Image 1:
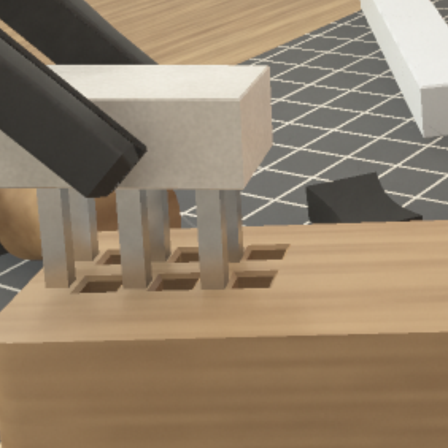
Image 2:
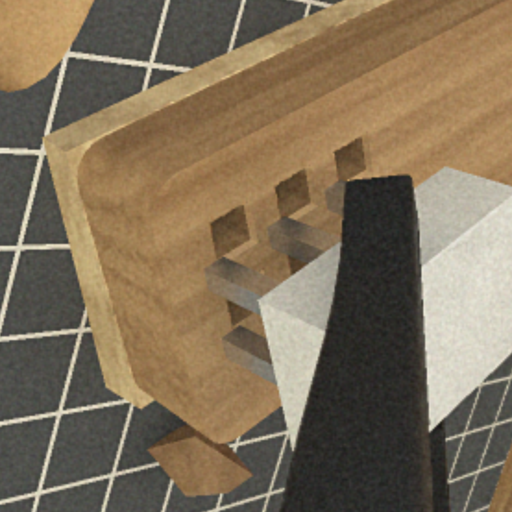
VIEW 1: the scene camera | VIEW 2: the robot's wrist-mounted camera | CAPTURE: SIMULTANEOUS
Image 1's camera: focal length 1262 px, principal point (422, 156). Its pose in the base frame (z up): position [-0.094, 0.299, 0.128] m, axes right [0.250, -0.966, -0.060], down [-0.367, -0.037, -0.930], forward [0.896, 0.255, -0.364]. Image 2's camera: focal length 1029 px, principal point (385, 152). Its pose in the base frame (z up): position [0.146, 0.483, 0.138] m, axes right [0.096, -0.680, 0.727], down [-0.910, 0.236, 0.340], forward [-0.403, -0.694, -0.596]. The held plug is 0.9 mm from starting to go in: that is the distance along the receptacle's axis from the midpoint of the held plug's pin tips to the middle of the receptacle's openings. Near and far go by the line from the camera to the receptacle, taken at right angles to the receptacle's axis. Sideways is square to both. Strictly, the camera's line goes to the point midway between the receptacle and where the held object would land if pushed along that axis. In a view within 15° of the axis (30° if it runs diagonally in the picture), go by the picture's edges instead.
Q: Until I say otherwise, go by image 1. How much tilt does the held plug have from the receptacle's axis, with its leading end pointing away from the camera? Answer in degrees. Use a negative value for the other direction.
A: 0
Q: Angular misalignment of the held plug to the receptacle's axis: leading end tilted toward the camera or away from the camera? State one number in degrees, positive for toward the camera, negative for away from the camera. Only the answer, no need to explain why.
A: 0
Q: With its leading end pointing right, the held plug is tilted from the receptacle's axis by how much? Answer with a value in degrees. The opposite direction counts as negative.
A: -3
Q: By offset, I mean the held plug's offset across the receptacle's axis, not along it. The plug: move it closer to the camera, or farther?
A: Farther
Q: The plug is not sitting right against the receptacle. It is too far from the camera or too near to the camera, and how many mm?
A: Too near to the camera, by 2 mm.
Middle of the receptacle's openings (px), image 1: (185, 267)
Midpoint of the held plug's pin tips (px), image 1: (148, 270)
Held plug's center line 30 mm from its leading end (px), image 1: (134, 85)
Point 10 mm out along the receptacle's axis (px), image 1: (178, 208)
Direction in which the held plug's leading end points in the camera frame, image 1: [0.01, 0.96, 0.26]
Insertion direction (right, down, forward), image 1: [0.05, 0.96, 0.28]
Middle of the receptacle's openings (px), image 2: (302, 229)
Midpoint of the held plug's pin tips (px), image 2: (285, 265)
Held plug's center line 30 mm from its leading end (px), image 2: (442, 333)
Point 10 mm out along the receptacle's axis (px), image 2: (348, 251)
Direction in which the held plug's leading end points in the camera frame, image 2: [-0.75, -0.23, 0.62]
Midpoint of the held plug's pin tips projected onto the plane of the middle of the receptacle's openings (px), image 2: (281, 263)
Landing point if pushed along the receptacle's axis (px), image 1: (148, 276)
